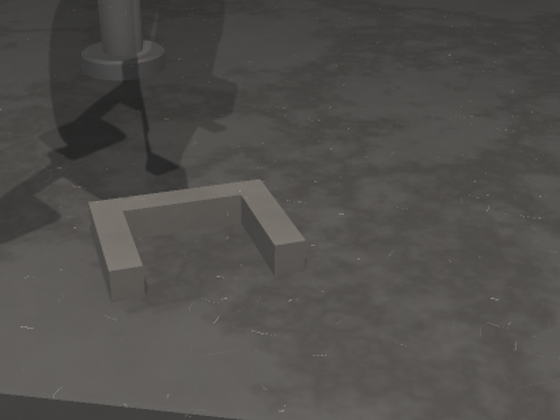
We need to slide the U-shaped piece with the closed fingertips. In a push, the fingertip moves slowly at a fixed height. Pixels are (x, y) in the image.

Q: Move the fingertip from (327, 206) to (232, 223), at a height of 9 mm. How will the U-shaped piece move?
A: It slides along with almost no turn.
